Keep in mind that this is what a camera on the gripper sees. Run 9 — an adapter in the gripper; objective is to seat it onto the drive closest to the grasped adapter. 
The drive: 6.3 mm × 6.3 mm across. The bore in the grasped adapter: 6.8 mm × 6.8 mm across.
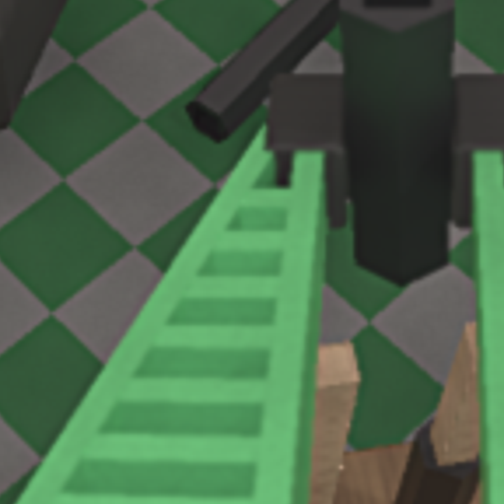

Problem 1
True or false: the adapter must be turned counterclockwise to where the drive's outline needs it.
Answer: True

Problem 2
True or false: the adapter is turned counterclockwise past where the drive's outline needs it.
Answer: False

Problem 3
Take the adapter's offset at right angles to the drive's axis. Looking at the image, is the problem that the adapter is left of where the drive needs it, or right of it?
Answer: It's right of it.

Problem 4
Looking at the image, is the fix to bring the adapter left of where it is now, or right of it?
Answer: The fix is to bring it left.

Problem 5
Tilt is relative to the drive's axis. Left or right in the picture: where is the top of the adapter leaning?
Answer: Left

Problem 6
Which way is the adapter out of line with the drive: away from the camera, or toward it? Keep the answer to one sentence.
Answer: It is out of line toward the camera.

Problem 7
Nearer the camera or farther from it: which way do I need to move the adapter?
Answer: Farther from it.

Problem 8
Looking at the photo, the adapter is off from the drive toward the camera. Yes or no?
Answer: Yes

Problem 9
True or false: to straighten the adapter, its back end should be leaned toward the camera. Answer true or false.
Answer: true

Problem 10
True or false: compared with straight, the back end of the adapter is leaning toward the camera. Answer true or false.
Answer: false
